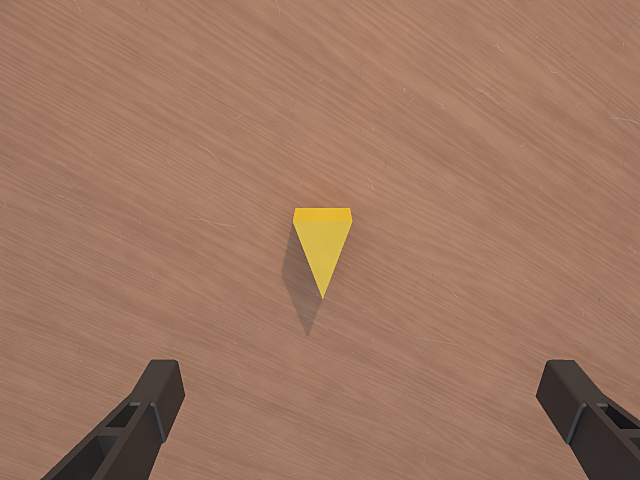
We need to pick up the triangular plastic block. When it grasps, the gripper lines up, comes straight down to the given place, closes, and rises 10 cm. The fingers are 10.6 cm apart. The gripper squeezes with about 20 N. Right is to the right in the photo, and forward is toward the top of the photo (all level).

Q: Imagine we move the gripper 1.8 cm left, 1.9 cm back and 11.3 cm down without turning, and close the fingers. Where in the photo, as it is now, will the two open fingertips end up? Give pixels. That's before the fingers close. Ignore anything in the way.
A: (222, 259) and (400, 259)

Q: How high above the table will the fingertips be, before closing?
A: 0.9 cm

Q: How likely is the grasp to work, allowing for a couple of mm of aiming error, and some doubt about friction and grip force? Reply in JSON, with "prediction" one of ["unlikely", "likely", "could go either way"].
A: {"prediction": "likely"}
